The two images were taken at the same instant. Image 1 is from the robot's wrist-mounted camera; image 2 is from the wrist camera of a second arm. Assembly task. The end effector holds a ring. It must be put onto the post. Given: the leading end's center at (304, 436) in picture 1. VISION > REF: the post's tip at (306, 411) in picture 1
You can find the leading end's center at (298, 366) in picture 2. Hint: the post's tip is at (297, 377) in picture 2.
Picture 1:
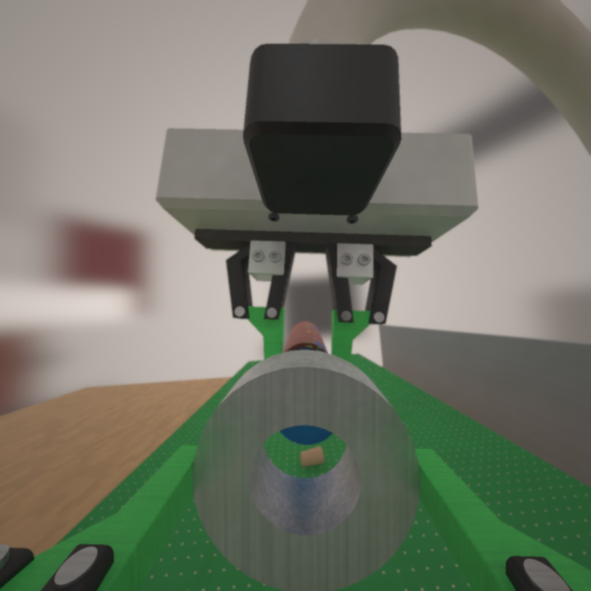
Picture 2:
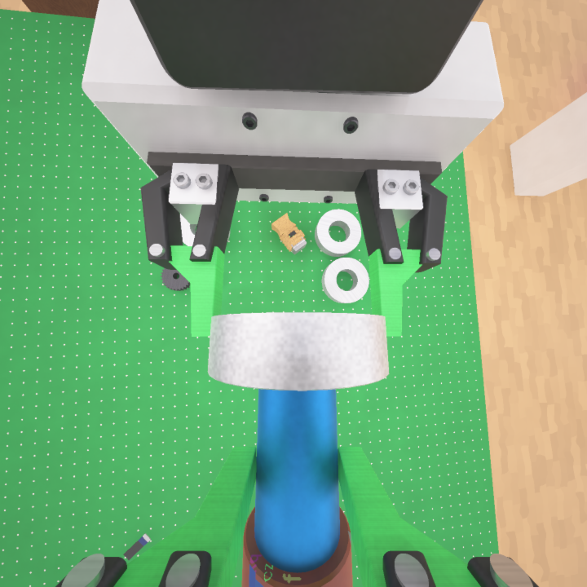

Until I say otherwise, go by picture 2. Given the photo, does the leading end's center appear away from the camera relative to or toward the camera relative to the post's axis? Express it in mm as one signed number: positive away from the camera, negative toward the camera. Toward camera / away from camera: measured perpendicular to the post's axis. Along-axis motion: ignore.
8

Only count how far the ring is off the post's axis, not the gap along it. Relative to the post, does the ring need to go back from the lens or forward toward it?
Forward toward the lens, 8 mm.
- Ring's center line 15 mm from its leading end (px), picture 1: (304, 473)
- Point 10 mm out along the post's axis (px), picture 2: (297, 346)
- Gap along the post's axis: 2 mm
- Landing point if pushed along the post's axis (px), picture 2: (298, 372)
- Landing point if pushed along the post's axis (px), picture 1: (304, 432)

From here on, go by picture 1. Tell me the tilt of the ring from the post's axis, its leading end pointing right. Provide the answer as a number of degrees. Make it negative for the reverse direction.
0

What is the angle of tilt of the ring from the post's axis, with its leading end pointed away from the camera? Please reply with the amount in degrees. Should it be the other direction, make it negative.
0
